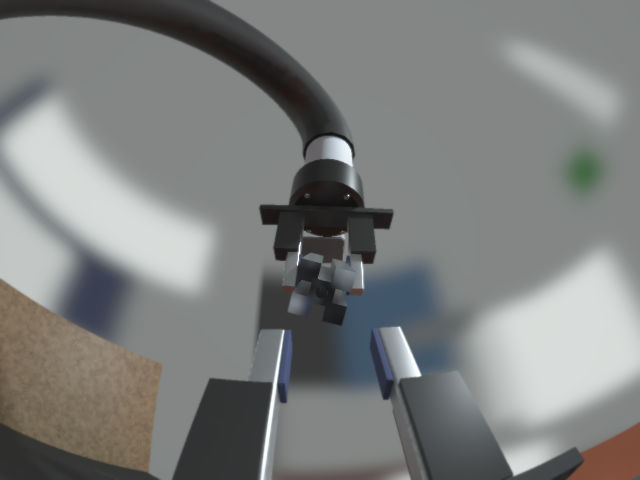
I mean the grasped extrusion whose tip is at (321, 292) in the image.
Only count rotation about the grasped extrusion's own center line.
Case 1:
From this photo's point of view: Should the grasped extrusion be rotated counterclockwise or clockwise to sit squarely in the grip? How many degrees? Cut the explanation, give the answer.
counterclockwise, 13°
